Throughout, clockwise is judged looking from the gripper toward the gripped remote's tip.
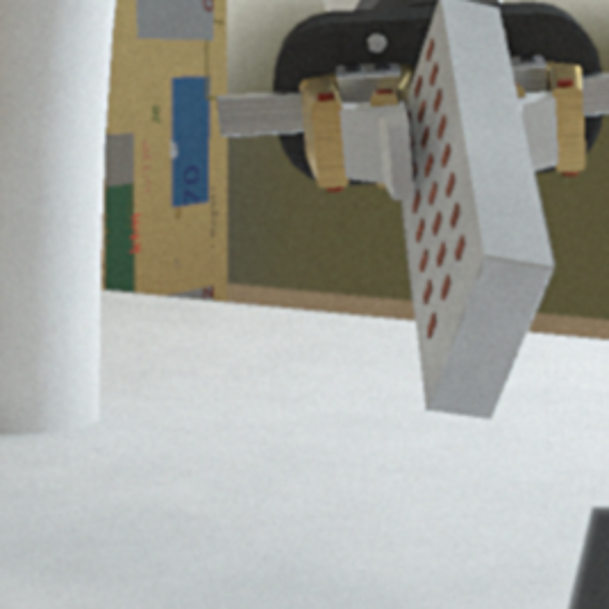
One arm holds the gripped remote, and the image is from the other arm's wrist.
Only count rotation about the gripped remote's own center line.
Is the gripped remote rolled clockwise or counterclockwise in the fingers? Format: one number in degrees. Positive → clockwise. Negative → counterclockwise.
-18.5
